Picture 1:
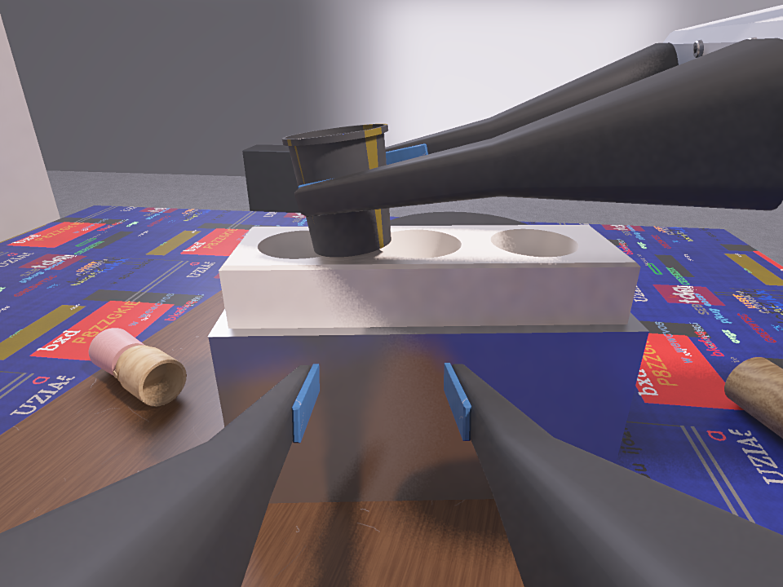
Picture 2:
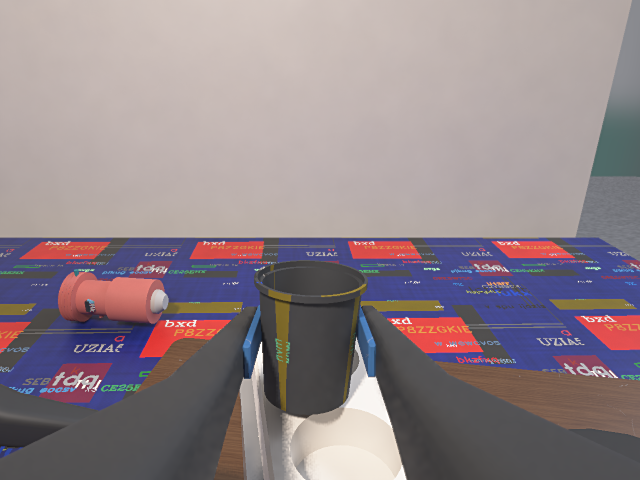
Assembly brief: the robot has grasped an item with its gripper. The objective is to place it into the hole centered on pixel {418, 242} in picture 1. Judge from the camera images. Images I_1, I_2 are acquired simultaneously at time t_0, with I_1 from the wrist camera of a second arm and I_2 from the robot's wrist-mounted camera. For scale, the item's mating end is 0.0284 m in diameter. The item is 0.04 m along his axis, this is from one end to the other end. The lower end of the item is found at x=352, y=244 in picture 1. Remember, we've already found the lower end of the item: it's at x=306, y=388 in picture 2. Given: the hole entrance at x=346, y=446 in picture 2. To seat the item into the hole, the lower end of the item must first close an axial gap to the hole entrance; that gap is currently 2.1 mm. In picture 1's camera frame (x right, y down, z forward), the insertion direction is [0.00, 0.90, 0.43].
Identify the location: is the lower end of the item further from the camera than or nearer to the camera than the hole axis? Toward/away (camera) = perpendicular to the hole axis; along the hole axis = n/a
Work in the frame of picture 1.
nearer
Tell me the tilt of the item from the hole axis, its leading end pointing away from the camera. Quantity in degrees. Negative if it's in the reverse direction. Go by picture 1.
-3
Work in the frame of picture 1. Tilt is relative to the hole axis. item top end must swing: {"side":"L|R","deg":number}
{"side":"R","deg":7}
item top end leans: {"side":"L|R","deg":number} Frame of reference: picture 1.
{"side":"L","deg":7}
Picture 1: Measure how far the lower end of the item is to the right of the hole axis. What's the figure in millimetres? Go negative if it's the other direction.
-24.5
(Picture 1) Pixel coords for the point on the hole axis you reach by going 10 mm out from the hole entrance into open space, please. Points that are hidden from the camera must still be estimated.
x=419, y=217
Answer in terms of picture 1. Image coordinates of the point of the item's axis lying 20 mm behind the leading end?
x=344, y=189
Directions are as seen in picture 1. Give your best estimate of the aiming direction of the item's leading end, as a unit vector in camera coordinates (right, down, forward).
[0.12, 0.92, 0.38]
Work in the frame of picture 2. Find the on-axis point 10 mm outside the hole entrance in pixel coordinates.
x=348, y=419
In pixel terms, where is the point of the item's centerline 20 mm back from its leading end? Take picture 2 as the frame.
x=308, y=334
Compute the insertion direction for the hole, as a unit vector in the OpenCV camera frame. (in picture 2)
[-0.02, 0.93, 0.36]
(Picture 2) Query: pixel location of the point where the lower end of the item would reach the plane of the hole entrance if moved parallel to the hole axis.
x=306, y=394
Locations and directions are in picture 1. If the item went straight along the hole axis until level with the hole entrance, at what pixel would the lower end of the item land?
x=353, y=249
